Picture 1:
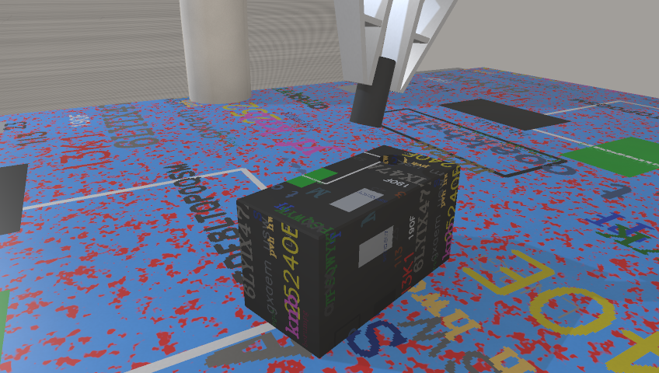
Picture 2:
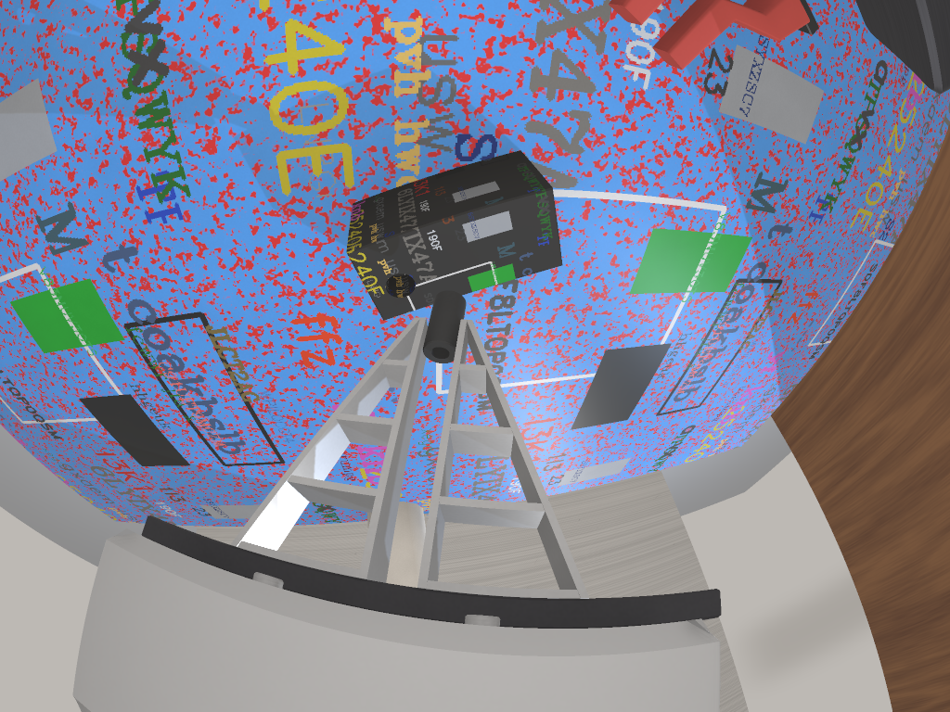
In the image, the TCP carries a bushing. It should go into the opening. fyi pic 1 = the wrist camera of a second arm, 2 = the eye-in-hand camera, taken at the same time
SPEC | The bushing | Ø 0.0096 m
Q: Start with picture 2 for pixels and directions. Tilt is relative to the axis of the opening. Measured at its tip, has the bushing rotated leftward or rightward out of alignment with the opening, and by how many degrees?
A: Rightward, 16°
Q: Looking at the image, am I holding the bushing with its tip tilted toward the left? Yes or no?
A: No
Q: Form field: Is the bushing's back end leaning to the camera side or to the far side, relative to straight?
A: The back end leans 3° to the far side.
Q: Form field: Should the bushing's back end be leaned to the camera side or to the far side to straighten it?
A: The back end should be leaned 3° to the camera side.
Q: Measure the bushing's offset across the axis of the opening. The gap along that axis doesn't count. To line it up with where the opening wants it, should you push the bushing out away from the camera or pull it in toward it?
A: Push out
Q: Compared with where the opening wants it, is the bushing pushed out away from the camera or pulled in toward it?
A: Pulled in
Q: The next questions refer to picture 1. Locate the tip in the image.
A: (365, 124)
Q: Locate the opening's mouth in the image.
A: (393, 159)
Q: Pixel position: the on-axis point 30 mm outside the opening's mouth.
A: (399, 66)
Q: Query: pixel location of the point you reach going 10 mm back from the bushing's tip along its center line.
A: (372, 90)
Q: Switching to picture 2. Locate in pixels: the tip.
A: (450, 302)
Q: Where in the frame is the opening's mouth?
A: (400, 285)
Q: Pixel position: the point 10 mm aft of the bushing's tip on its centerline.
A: (445, 327)
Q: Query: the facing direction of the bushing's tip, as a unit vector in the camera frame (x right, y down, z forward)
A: [0.09, -0.78, 0.62]
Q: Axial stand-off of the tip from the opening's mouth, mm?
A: 15 mm
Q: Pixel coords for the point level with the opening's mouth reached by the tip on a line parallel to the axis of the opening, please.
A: (443, 273)
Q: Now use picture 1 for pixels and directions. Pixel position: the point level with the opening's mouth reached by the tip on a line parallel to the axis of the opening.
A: (363, 170)
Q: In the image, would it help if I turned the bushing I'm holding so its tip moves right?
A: Yes
